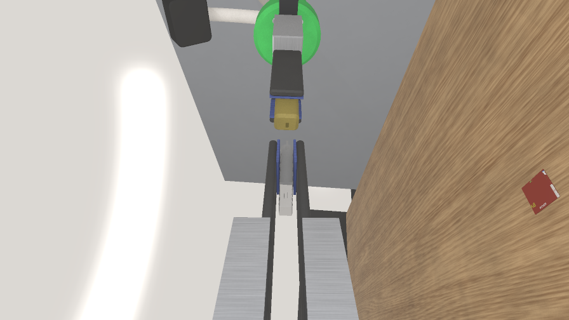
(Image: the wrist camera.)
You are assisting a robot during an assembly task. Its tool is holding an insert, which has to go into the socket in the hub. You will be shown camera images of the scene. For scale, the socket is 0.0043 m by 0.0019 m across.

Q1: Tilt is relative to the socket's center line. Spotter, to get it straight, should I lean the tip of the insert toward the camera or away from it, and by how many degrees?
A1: Away from the camera, 3°
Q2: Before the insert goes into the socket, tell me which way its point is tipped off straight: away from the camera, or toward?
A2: Toward
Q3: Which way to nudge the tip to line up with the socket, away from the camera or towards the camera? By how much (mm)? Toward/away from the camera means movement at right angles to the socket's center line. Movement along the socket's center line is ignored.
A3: away, 0.2 mm
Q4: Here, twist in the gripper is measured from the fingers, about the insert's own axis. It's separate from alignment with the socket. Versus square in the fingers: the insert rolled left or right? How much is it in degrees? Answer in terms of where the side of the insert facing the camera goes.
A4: Hard to tell from this view: probably between 9° left and 46° right. A closer look or another angle would help.
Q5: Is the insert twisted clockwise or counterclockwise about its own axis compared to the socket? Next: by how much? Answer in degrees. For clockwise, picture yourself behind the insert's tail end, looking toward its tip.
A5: Can't tell exactly from this view: probably between 47° clockwise and 8° counterclockwise. A closer look or another angle would help.
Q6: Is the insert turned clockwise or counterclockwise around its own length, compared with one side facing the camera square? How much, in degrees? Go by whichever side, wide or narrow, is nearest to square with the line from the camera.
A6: Unclear from this view: somewhere between 12° clockwise and 44° counterclockwise. A closer look or another angle would help.
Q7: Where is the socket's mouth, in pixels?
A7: (287, 125)
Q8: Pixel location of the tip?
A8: (287, 142)
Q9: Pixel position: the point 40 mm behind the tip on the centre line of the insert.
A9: (285, 197)
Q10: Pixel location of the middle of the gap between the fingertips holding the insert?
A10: (286, 155)
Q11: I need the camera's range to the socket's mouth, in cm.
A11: 19.4 cm
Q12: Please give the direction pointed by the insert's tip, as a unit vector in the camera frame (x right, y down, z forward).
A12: [0.02, -0.78, 0.62]
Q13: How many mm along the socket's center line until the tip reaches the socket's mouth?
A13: 16.4 mm
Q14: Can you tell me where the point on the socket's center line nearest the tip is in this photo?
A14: (286, 142)
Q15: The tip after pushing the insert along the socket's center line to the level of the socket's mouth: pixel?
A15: (287, 125)
